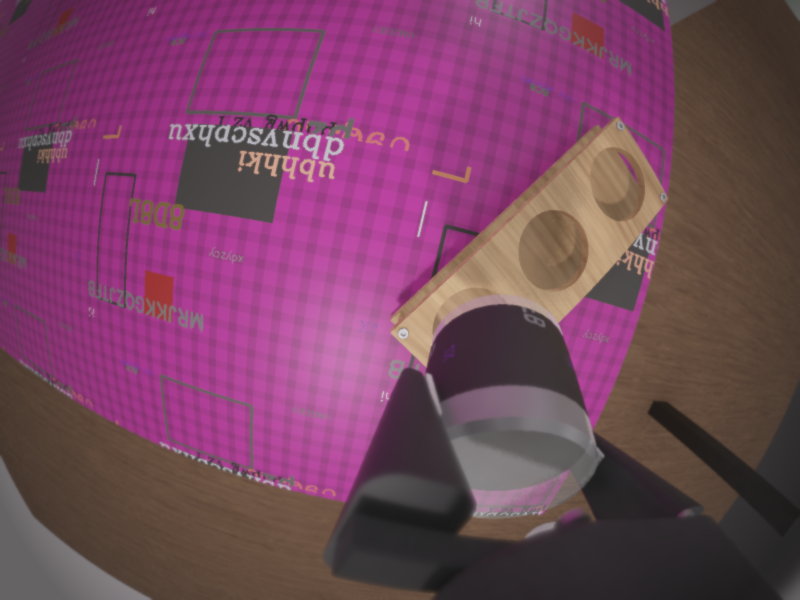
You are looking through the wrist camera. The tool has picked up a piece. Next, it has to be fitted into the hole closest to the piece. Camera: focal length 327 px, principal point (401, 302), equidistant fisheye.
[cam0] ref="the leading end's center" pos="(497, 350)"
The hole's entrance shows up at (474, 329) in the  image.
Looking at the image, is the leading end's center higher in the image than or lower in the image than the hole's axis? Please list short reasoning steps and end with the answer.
Leading end at (497, 350), hole at (474, 329)
Gap along the axis ≈ 77.7 mm
Pushed straight in, it lands at (457, 303)
Its miss has a component of 26.1 px toward the top of the picture
Scale that way ≈ 1.57 px/mm
Offset = 26.1 / 1.57 = 16.6 mm
Answer: higher
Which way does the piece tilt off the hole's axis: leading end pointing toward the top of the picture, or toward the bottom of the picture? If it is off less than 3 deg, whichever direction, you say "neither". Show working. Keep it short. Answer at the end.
Leading end at (497, 350)
50 mm back along its center line: (501, 462)
If it were straight, that would be at (555, 422)
The difference has a component of 43.6 px toward the bottom of the picture
At about 3.06 px/mm, that's 43.6 / 3.06 = 14.2 mm
Its tail end leans asin(14.2 / 50) = 16° that way, so its leading end points toward the top of the picture
Answer: up
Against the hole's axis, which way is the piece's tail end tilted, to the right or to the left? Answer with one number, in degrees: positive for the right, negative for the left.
-13
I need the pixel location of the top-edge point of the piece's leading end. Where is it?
(504, 296)
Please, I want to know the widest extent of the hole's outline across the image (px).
84
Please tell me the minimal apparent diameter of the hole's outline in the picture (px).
76
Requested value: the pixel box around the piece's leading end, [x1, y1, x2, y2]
[437, 296, 557, 394]
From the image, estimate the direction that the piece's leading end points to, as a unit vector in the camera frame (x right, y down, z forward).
[0.19, -0.50, 0.85]
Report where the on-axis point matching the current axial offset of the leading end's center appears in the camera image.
(519, 387)
